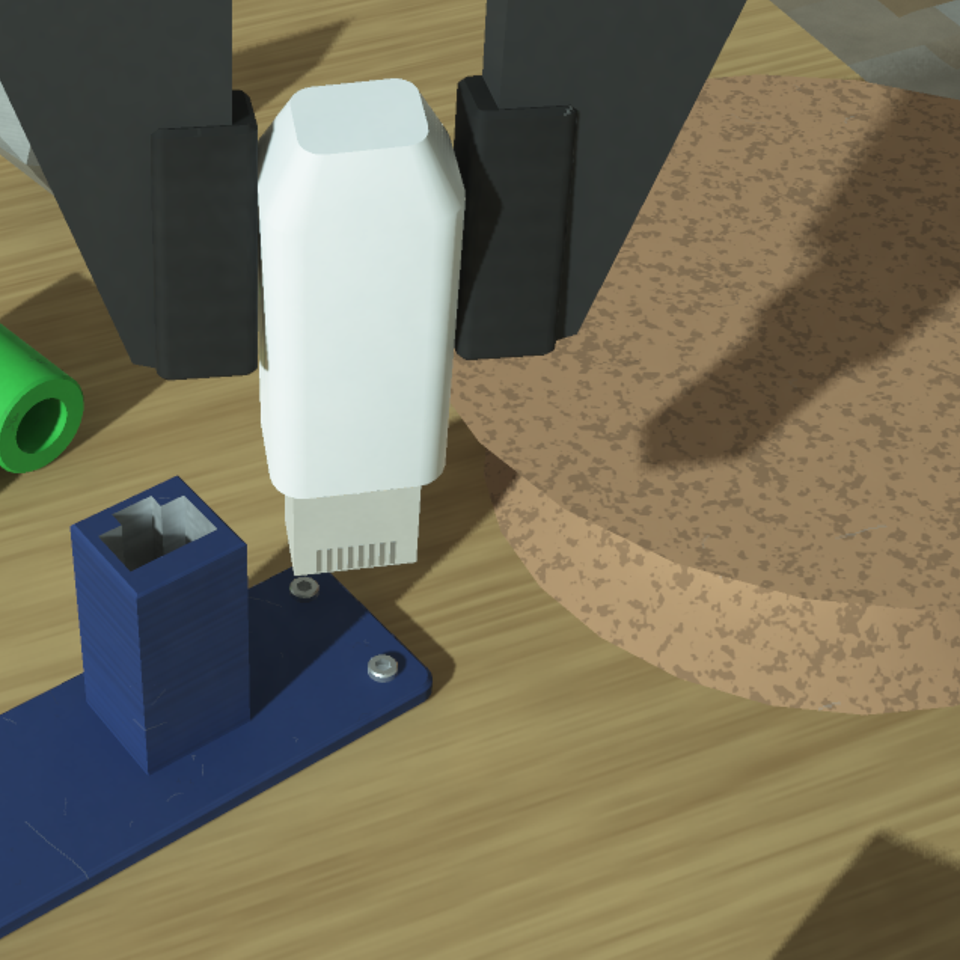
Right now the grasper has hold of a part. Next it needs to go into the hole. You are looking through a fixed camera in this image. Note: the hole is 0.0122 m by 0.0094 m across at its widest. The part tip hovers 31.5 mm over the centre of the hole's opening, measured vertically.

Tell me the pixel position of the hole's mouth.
(157, 532)
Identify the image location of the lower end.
(349, 542)
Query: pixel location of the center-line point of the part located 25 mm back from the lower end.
(353, 370)
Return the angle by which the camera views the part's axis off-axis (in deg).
36.2
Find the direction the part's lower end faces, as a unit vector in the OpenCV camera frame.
[0.04, 0.65, 0.76]
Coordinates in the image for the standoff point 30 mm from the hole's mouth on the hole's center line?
(146, 334)
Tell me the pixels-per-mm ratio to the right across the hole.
8.5
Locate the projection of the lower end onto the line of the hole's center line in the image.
(146, 323)
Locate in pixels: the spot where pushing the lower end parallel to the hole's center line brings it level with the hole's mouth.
(343, 756)
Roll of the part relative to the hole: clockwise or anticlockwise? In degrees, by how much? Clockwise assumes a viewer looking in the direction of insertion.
28.0 deg clockwise
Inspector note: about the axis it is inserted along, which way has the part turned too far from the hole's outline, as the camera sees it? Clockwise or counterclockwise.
clockwise
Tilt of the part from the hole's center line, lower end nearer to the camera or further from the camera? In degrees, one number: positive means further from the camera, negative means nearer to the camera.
9.2
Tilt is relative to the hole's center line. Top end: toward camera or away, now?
toward
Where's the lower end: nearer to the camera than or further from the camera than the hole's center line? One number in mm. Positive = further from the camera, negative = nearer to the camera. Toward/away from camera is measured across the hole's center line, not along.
-34.1
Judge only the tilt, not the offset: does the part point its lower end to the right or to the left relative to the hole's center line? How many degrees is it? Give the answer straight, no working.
0.9 deg right
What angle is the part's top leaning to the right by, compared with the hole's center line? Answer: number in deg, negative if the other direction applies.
-0.9
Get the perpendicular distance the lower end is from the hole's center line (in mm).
39.7
